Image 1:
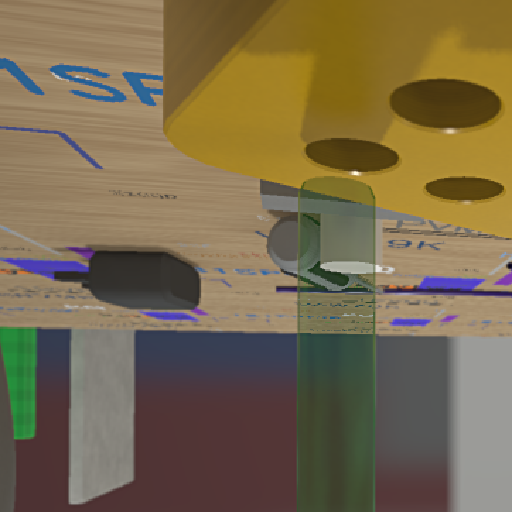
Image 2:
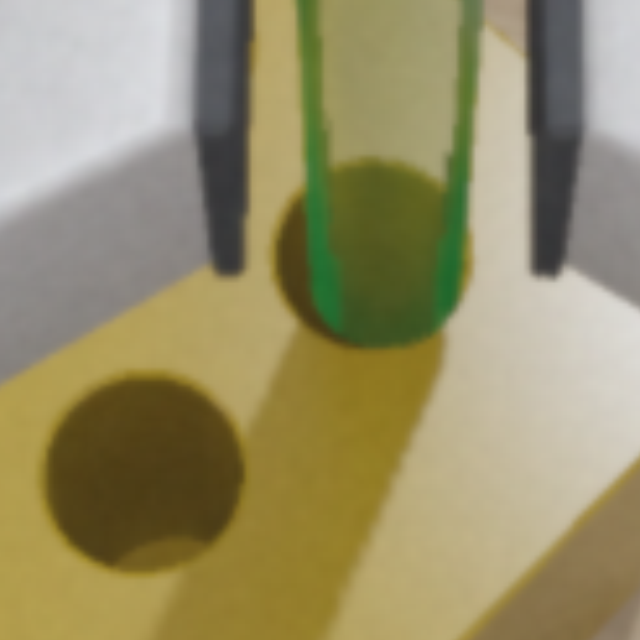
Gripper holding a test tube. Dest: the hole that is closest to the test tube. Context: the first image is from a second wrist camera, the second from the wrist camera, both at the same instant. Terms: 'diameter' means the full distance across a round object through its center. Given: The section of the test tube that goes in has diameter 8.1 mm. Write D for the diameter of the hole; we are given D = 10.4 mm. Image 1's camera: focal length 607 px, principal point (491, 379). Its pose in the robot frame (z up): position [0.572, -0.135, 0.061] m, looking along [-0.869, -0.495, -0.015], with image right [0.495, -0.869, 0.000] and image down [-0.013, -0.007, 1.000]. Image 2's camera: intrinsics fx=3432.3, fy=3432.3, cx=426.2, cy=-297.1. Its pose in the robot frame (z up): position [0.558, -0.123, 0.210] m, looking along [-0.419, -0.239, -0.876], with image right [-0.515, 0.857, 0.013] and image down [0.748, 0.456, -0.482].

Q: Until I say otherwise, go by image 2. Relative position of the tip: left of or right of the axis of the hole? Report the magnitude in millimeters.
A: right, 0.8 mm
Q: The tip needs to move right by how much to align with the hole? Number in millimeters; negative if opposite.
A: -0.8
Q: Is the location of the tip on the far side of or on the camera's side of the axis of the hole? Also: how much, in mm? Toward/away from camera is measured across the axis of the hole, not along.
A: camera's side, 3.1 mm
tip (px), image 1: (337, 188)
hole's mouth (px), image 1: (352, 158)
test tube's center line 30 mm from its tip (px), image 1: (336, 465)
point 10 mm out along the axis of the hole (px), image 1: (352, 246)
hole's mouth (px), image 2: (371, 253)
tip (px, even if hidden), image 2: (387, 280)
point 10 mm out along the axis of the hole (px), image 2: (371, 186)
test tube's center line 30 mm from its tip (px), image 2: (389, 53)
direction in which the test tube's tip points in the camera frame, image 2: [-0.01, 0.48, 0.88]
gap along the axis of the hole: 4.4 mm
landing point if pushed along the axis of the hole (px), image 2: (387, 308)
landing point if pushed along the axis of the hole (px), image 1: (337, 147)
